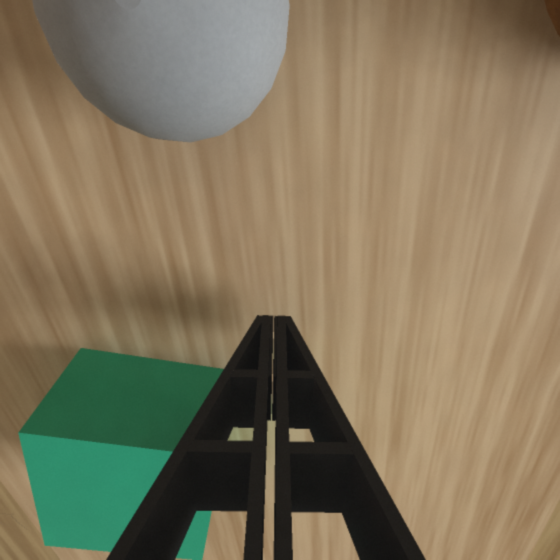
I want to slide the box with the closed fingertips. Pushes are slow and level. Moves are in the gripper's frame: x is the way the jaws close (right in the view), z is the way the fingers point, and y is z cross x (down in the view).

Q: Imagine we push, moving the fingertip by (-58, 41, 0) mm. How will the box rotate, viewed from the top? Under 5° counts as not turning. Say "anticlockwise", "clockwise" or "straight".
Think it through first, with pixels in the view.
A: The push goes from (273, 336) to (111, 423).
In the view, it goes mostly left.
The center of mass is at (142, 455). Projected to the push's height, it's at (148, 438).
The push's line passes above the center of mass.
Pushing left, above the center of mass, turns it counterclockwise.
Answer: anticlockwise
